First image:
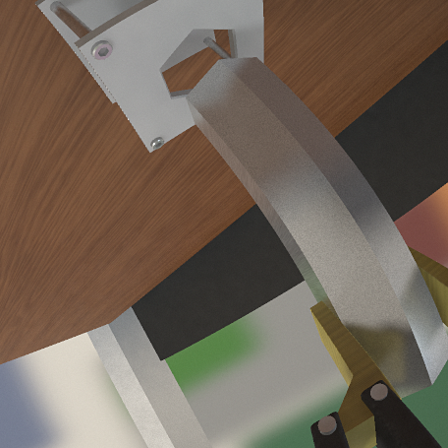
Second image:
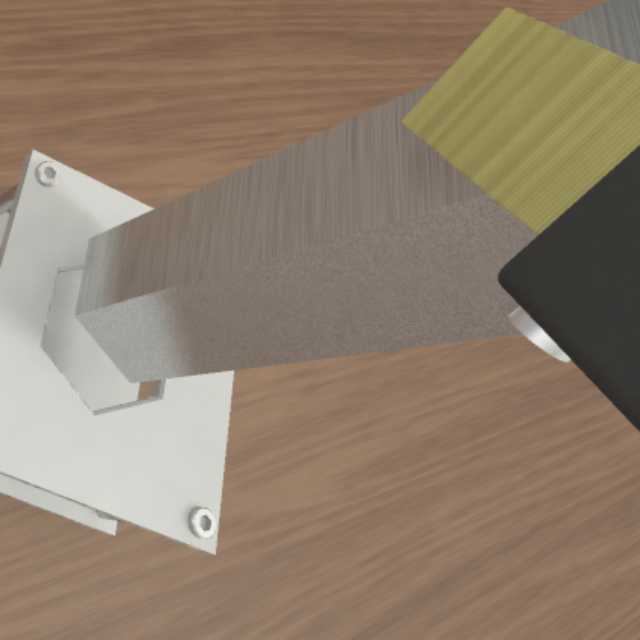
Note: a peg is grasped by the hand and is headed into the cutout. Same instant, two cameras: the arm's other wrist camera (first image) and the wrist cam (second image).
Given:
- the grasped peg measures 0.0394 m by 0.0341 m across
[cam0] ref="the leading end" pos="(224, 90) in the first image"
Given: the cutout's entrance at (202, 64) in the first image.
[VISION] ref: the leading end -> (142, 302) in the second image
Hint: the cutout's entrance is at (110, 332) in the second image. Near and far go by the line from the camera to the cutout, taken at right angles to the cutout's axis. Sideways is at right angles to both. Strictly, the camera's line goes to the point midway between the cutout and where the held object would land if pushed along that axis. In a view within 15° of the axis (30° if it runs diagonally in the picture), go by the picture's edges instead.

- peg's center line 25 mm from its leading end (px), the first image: (263, 133)
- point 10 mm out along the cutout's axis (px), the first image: (216, 78)
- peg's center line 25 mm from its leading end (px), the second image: (214, 281)
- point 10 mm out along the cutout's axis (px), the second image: (133, 327)
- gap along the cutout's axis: 13.2 mm
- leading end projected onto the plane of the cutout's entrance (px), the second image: (111, 310)
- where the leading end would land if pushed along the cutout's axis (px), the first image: (205, 71)

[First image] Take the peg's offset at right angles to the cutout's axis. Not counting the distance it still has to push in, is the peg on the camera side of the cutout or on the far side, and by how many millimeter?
On the far side, 5.5 mm.

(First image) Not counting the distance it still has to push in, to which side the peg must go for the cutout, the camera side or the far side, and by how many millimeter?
To the camera side, 5.5 mm.

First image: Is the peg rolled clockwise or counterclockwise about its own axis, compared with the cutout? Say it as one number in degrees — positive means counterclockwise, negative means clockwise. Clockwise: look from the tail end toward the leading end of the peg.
1

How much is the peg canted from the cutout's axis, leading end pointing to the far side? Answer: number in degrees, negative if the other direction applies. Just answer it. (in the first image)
0

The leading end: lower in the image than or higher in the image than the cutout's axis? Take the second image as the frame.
higher
